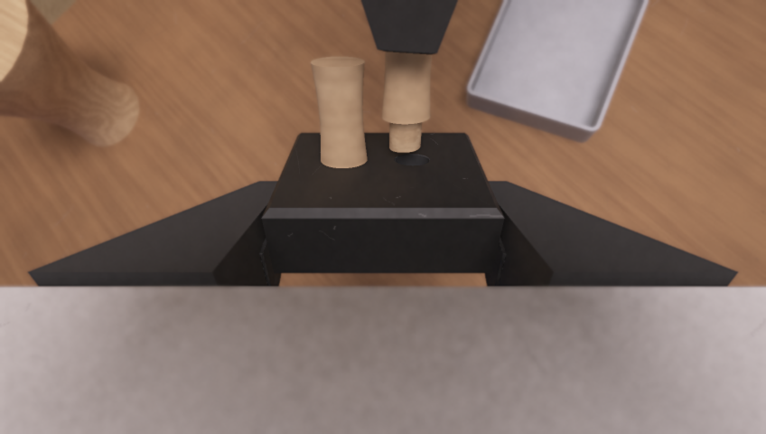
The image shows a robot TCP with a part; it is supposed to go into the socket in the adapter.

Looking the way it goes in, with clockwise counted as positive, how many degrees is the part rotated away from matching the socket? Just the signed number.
-12
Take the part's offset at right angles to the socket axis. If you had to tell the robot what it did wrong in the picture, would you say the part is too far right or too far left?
I'd say it's too far left.
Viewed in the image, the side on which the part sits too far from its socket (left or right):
Left
